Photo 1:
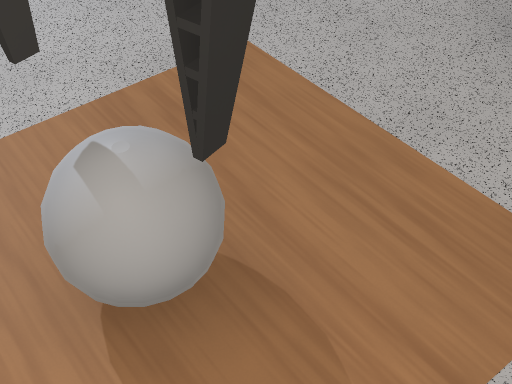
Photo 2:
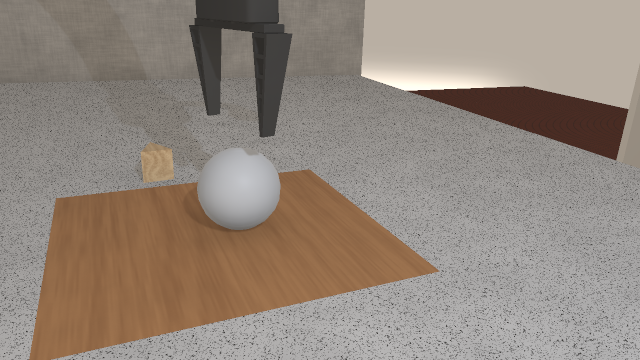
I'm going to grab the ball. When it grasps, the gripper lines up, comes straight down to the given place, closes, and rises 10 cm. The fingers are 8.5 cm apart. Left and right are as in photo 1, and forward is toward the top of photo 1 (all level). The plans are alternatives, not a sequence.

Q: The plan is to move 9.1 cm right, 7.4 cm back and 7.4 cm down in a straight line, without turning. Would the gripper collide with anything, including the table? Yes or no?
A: Yes

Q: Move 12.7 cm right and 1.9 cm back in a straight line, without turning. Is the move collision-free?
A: Yes.

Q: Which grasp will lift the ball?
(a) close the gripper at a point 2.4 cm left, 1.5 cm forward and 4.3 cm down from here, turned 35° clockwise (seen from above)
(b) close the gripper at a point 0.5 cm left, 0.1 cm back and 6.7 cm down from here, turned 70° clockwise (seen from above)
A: (b)

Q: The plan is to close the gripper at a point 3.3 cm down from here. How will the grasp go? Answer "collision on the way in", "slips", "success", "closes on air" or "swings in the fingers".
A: slips

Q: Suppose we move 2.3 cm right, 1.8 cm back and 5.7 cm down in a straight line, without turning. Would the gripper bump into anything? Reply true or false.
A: true

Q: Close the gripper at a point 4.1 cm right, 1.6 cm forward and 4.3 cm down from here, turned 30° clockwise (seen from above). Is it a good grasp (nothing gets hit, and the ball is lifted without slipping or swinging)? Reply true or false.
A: false

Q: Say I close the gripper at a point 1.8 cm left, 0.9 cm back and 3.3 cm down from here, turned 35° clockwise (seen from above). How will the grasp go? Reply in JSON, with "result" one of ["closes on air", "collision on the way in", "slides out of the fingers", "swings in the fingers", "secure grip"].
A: {"result": "slides out of the fingers"}

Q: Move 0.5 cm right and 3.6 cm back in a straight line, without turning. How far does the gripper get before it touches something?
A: All the way

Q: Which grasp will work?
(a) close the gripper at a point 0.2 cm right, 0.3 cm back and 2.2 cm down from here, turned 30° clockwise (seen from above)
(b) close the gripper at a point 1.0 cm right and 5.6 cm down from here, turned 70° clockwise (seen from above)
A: (b)
